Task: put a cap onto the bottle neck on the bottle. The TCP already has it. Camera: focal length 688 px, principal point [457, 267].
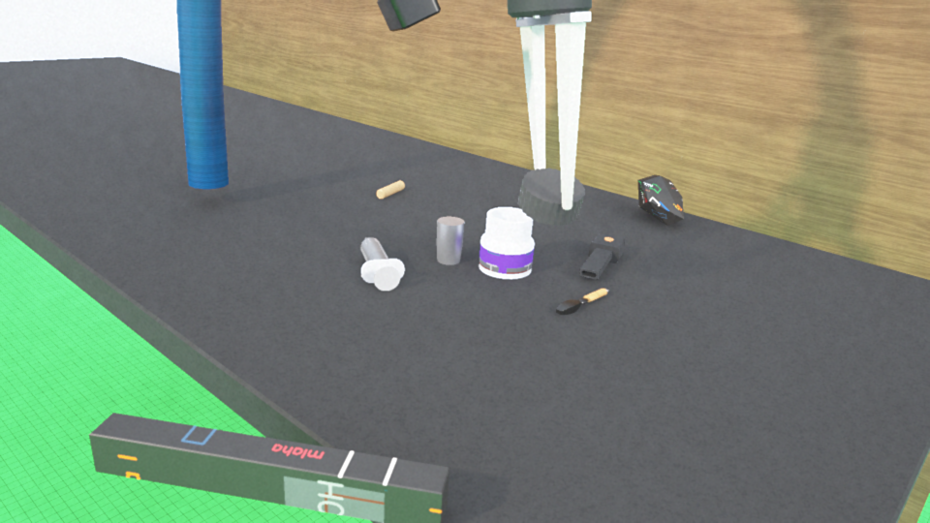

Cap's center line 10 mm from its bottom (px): [551, 195]
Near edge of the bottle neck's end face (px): [508, 221]
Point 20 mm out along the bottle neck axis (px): [512, 192]
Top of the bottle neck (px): [510, 214]
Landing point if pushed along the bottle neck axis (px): [543, 248]
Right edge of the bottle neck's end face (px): [532, 216]
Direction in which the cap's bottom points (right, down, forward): [-0.13, 0.75, 0.65]
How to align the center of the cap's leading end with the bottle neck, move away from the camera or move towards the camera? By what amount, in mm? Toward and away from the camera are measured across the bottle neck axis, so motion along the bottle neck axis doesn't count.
Can't tell exactly from this view: probably between 69 mm away and 81 mm away. I'd look again from closer, or from another side.
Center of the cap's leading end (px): [548, 206]
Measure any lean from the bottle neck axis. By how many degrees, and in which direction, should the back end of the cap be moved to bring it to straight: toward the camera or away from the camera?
16.7°, away from the camera
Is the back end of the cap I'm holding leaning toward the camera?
Yes.
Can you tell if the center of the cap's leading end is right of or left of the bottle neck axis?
Right
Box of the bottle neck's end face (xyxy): [488, 207, 532, 221]
